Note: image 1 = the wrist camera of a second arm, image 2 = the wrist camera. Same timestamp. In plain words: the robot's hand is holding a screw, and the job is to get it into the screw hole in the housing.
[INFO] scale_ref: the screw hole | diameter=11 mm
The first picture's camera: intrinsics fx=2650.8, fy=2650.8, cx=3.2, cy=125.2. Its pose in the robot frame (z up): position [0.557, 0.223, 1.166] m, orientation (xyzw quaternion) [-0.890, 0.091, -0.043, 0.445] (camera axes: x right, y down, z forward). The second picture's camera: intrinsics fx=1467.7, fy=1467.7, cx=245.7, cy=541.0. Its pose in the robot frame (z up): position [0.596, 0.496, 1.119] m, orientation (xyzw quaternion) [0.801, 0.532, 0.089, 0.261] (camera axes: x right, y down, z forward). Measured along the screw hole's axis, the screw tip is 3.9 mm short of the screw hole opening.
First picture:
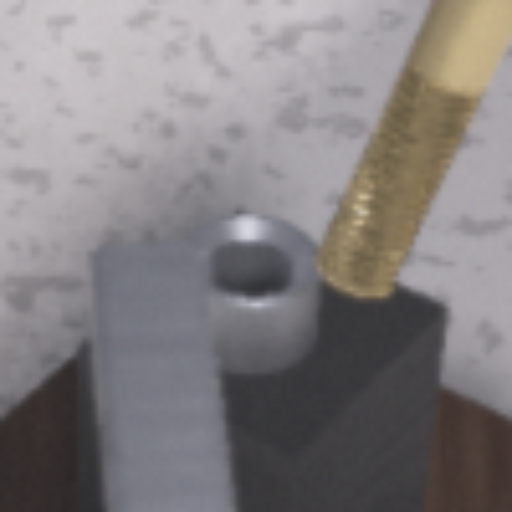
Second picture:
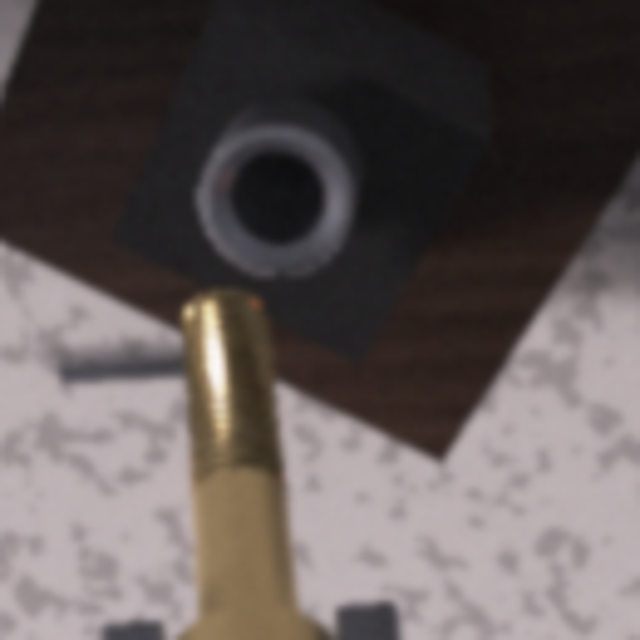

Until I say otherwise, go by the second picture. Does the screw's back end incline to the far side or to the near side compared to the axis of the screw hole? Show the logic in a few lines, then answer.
Tip at x=225, y=321
30 mm back along its center line: x=240, y=512
If it were straight, that would be at x=179, y=442
The difference has a component of 52.9 px to the far side
At about 8.86 px/mm, that's 52.9 / 8.86 = 6.0 mm
Its back end leans asin(6.0 / 30) = 12° that way, so its tip points to the near side
Final answer: Far side

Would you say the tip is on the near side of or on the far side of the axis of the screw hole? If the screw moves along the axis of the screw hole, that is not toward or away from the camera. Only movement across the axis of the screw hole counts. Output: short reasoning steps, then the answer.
The second picture: tip at x=225, y=321, screw hole at x=276, y=203
The first picture: tip at x=352, y=274, screw hole at x=250, y=256
Let g be the gap along the axis, d the offset away from the second picture's camera, and s the offset to the right in the second picture
s ≈ -0.6 mm
In the second picture it looks 14.2 mm out along the axis: 0.33 g + 0.94 d + 0.01 s = 14.2
In the first picture it looks -1.2 mm out along the axis: 0.77 g - 0.28 d + 0.57 s = -1.2
Solving: g = 3.9 mm, d = 13.7 mm
Final answer: Far side

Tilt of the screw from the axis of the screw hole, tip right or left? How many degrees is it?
Left, 16 degrees
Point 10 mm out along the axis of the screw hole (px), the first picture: x=255, y=191
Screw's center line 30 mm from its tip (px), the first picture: x=452, y=60
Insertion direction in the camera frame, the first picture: [0.00, 0.80, 0.60]
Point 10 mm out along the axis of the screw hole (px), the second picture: x=264, y=234
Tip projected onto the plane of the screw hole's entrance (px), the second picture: x=230, y=308
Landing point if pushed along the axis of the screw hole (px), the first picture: x=350, y=299

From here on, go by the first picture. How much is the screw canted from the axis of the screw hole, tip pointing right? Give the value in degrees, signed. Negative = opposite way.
-17

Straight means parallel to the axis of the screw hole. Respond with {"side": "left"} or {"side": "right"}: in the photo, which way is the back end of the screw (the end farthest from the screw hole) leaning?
{"side": "right"}
